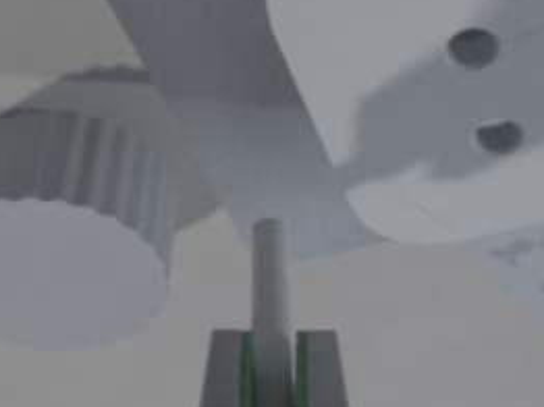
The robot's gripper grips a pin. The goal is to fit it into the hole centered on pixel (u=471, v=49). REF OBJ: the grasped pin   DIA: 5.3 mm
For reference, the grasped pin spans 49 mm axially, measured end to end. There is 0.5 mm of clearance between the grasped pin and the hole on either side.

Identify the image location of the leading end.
(269, 229)
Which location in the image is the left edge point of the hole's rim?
(447, 52)
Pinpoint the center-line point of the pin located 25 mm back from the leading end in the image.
(272, 384)
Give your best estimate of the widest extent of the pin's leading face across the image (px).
36 px
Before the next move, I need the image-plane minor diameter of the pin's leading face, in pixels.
22 px
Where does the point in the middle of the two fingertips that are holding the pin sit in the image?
(274, 364)
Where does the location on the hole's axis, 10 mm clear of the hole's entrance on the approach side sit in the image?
(483, 102)
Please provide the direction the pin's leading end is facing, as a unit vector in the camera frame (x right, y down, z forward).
[-0.02, -0.68, 0.73]
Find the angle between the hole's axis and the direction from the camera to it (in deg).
41°
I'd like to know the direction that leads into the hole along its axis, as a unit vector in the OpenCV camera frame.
[0.01, -0.65, 0.76]
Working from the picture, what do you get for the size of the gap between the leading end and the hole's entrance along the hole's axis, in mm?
3.0 mm
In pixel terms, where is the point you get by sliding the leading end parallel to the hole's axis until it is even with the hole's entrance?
(269, 213)
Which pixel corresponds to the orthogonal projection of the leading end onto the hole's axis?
(474, 65)
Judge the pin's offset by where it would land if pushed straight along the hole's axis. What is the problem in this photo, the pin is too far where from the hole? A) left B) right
A
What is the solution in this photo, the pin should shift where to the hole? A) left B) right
B
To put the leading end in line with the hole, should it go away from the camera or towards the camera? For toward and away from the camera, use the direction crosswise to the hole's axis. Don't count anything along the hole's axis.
Towards
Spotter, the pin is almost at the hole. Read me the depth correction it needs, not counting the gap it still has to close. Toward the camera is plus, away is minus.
+28.5 mm
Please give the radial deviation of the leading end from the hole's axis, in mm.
41.2 mm
